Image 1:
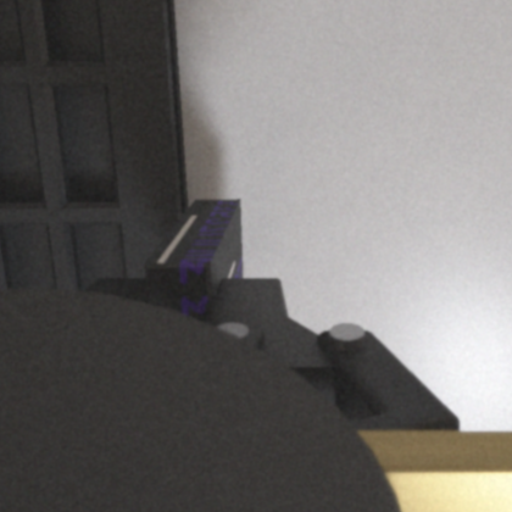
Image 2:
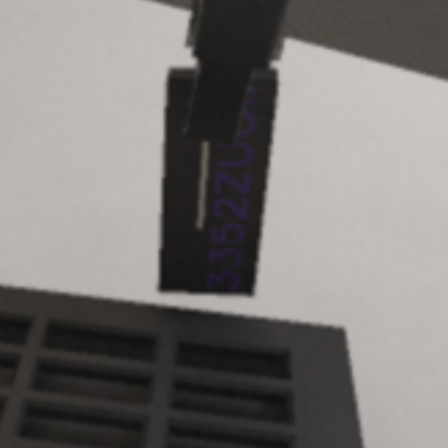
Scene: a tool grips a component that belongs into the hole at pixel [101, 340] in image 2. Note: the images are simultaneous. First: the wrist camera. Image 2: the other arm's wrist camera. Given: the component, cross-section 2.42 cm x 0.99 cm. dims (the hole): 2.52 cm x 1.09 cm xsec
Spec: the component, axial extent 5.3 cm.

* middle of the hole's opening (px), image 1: (83, 147)
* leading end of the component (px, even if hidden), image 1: (220, 251)
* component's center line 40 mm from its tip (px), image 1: (193, 311)
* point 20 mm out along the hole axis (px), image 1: (49, 168)
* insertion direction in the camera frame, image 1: [-0.01, -0.33, 0.94]
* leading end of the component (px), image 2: (206, 286)
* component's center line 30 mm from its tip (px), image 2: (214, 172)
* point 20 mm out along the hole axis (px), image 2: (108, 264)
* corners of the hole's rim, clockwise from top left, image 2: (52, 321), (156, 334), (152, 360), (44, 346)
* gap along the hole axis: 1 mm
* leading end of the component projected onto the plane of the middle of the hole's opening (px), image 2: (205, 291)
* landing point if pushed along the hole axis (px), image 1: (221, 249)
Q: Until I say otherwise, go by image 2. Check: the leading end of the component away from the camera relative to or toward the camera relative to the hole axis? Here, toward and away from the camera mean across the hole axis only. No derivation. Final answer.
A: away
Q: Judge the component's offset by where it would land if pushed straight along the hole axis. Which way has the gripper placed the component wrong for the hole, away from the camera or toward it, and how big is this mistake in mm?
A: Away from the camera, 28 mm.
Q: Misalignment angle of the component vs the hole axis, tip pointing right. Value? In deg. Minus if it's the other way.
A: +5
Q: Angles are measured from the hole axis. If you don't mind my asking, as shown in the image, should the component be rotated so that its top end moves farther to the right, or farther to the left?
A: Its top end should move 5° farther to the right.
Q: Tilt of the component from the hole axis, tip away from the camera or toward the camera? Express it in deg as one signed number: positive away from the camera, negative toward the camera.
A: -1
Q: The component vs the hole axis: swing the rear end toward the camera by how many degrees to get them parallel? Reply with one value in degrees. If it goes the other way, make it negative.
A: +1
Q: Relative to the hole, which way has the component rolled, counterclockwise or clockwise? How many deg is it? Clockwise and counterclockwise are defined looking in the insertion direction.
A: 0 deg
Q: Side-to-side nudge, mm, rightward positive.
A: -24 mm
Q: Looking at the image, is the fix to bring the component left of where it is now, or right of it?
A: The fix is to bring it left.
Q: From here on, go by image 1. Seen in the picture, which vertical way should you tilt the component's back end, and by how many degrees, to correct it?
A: Down, 5°
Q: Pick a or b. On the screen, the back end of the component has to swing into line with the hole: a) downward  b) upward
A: a
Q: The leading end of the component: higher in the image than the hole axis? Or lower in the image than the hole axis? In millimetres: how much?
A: lower, 24 mm
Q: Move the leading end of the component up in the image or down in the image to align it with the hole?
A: up
